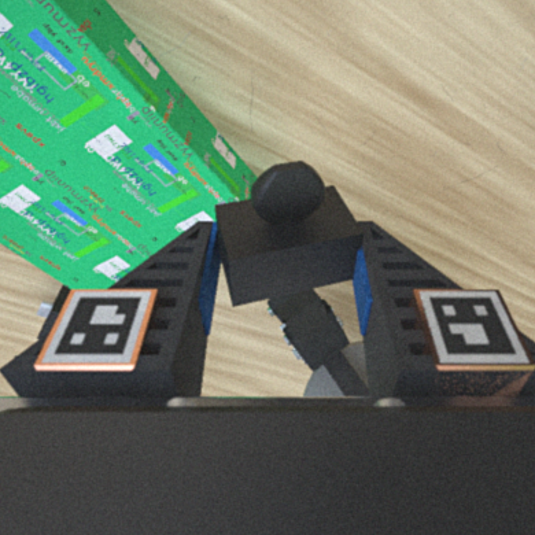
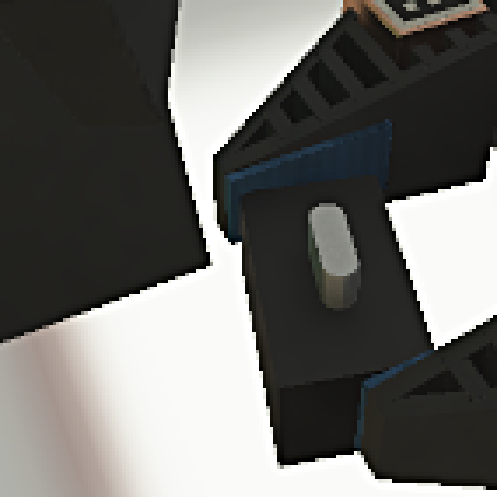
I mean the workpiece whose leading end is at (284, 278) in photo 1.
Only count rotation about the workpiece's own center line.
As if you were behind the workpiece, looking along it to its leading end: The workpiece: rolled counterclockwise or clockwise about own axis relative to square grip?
Counterclockwise
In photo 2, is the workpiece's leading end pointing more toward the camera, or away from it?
Toward
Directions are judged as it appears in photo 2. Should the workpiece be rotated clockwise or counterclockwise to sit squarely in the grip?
Counterclockwise
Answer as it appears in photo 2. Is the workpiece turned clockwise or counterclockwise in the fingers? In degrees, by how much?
Clockwise, 17 deg
